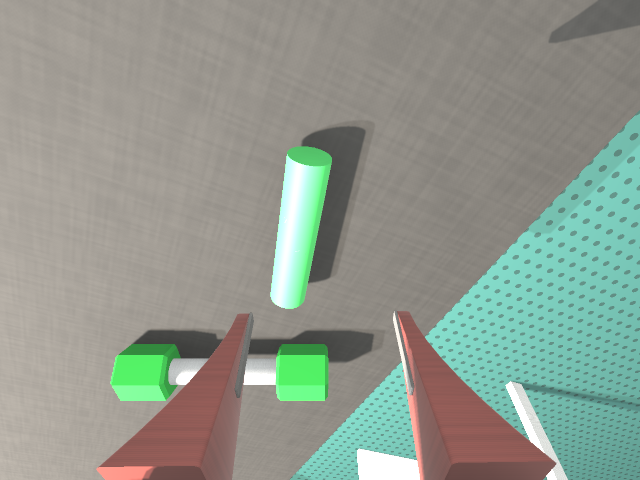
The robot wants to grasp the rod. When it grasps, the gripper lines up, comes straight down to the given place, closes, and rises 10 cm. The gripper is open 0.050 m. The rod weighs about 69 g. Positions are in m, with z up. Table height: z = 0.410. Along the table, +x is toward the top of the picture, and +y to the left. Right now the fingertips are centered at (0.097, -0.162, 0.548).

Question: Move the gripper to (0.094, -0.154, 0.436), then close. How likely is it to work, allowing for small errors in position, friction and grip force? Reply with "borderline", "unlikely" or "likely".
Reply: unlikely

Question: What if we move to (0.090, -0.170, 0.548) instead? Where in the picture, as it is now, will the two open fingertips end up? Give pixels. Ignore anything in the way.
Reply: (279, 329) and (415, 327)

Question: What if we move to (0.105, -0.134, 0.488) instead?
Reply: (210, 207) and (315, 206)

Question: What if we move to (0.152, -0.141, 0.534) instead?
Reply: (169, 155) and (337, 152)

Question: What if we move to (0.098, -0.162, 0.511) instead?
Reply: (264, 248) and (379, 246)

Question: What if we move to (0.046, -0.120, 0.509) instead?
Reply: (194, 324) and (289, 323)

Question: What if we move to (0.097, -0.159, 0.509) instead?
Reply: (259, 249) and (372, 247)

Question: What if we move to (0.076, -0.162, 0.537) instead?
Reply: (262, 329) and (382, 327)

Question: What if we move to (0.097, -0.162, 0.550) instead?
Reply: (252, 321) and (394, 319)
